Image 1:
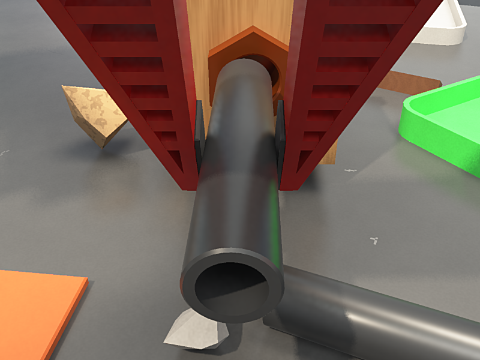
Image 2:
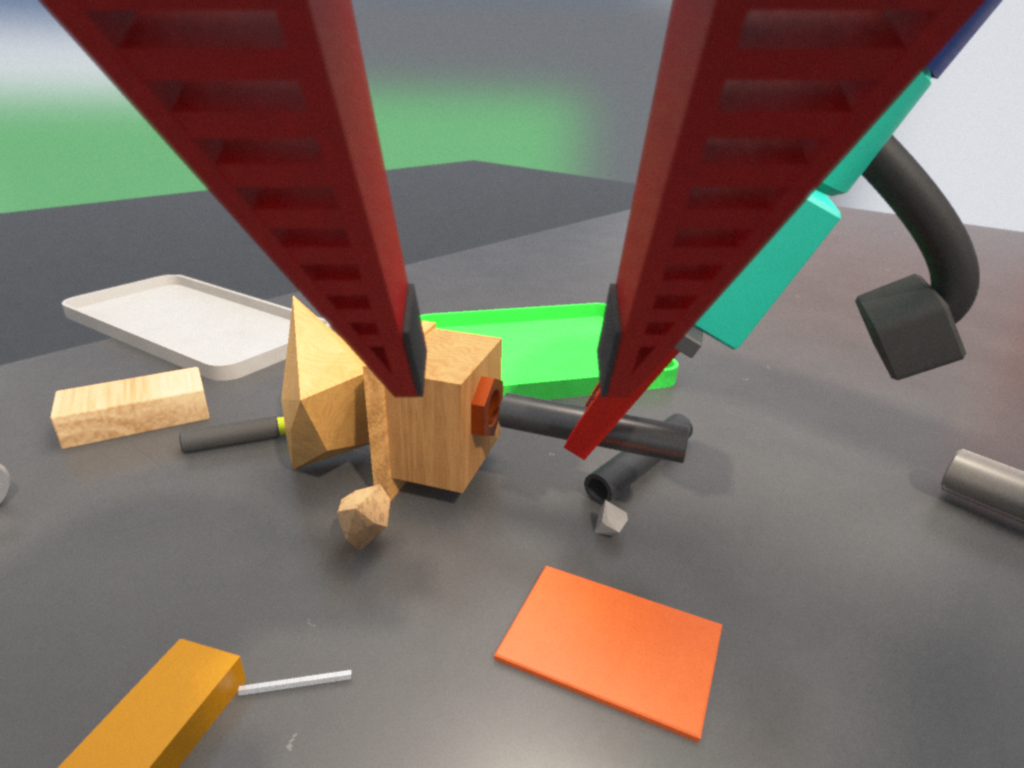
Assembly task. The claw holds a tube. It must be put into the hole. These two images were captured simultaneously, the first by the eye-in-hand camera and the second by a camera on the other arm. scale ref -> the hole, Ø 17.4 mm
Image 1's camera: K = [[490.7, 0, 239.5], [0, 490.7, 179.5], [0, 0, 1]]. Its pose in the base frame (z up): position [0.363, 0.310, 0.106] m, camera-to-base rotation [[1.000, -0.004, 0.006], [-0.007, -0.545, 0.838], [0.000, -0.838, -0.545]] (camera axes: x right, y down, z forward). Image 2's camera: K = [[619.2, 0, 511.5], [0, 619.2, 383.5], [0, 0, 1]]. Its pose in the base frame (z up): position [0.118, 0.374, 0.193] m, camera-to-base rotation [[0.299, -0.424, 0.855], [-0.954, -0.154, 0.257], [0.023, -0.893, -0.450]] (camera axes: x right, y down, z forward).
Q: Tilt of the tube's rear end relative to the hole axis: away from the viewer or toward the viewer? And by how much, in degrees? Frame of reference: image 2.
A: Toward, 1°

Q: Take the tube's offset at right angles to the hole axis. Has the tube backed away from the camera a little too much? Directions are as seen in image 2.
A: No

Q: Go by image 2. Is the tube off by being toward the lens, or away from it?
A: Toward the lens, 3.2 mm.

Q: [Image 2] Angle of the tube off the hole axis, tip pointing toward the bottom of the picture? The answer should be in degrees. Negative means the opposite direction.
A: -1

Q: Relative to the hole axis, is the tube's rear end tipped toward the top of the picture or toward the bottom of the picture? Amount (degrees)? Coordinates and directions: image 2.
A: Down, 1°
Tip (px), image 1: x=244, y=85
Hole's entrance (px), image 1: x=252, y=82
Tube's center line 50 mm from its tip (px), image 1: x=238, y=172
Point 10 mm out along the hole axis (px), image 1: x=253, y=95
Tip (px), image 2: x=504, y=409
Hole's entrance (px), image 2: x=494, y=407
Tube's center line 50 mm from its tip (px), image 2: x=608, y=429
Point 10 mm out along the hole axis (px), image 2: x=513, y=411
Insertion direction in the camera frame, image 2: [-0.95, -0.16, 0.26]
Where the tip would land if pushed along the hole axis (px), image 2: x=492, y=407
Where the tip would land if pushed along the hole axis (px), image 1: x=243, y=77
